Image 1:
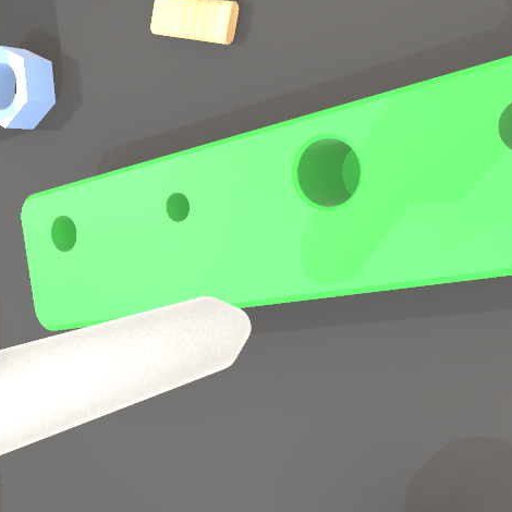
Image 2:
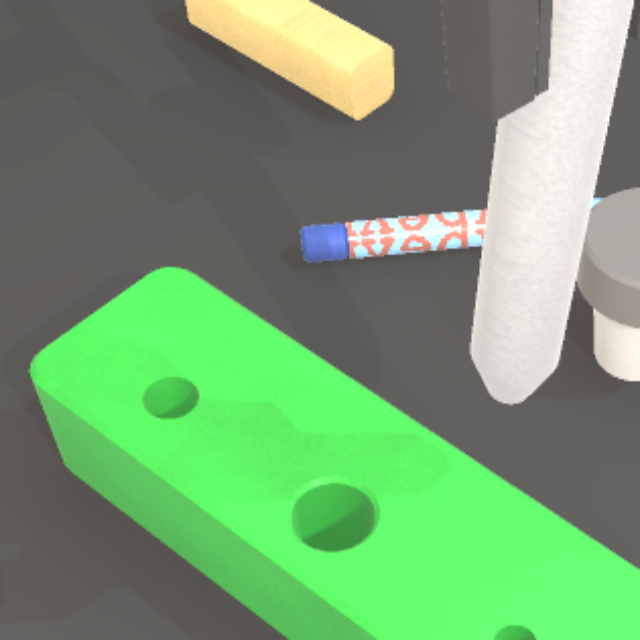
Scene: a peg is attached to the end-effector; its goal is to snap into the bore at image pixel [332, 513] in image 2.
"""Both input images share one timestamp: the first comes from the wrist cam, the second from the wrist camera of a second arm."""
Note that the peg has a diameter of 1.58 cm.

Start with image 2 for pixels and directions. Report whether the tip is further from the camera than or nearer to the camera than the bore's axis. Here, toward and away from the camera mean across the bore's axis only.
Further
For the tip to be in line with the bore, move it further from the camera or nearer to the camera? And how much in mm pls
11.7 mm nearer
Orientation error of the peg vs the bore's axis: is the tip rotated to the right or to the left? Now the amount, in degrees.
3 degrees left
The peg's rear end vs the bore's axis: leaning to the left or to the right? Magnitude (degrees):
3 degrees right
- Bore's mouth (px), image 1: [326, 172]
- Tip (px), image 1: [236, 324]
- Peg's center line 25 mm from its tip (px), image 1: [162, 348]
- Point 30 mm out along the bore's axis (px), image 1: [257, 173]
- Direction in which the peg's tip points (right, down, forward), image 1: [0.67, -0.07, 0.74]
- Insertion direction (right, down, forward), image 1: [0.64, -0.03, 0.77]
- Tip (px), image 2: [508, 387]
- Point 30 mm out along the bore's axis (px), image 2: [321, 408]
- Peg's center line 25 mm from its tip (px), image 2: [525, 285]
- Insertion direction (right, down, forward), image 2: [-0.03, 0.54, 0.84]
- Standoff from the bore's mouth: 21.9 mm
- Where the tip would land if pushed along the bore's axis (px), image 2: [503, 463]
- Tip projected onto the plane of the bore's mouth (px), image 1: [286, 311]
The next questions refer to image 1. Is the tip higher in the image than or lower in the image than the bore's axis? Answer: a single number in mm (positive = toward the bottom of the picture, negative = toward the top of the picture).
30.8
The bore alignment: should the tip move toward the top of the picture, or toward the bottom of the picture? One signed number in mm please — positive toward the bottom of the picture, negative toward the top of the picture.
-30.8
